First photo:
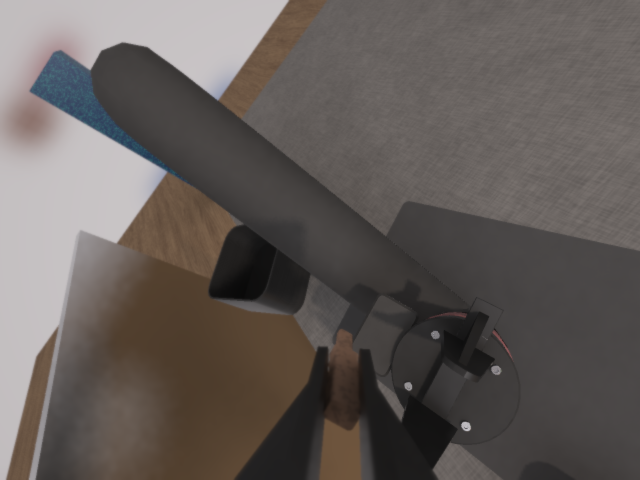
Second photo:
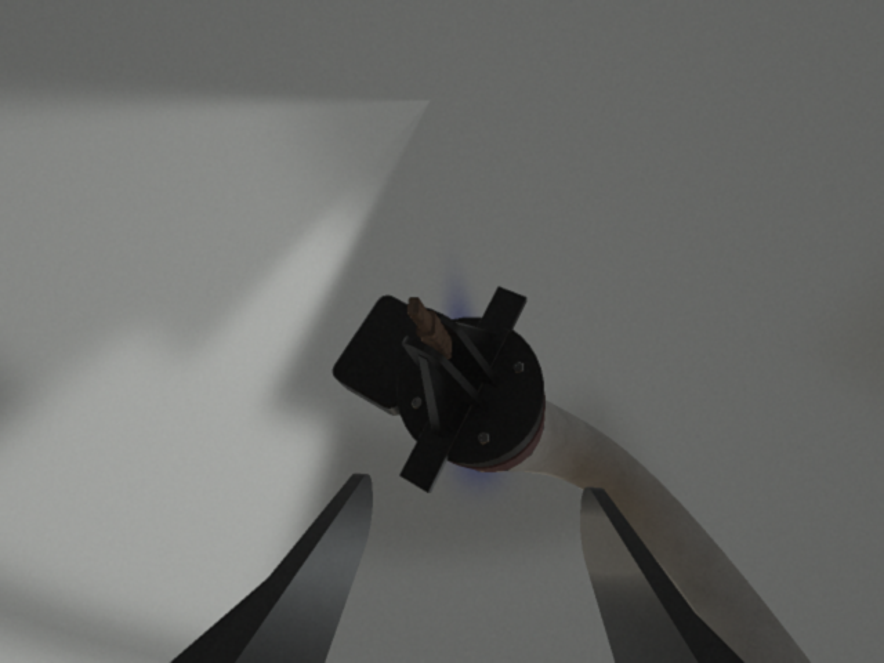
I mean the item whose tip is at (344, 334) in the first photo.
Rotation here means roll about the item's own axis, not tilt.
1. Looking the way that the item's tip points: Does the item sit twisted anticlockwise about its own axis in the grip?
No

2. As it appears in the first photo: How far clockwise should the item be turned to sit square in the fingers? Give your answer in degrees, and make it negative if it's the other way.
-27
